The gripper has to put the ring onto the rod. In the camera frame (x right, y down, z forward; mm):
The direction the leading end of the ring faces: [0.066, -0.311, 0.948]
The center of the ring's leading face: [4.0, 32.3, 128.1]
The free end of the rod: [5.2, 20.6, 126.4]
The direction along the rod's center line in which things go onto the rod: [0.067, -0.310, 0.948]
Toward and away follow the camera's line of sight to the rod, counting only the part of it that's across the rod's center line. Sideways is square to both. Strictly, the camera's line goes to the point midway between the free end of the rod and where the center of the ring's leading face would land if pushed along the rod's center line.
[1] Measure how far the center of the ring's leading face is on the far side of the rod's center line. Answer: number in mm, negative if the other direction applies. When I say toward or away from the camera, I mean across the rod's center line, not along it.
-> +11.7
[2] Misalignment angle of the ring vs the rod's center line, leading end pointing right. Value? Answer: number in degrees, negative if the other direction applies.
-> 0
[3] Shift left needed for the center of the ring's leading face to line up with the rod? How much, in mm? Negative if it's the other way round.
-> -0.4
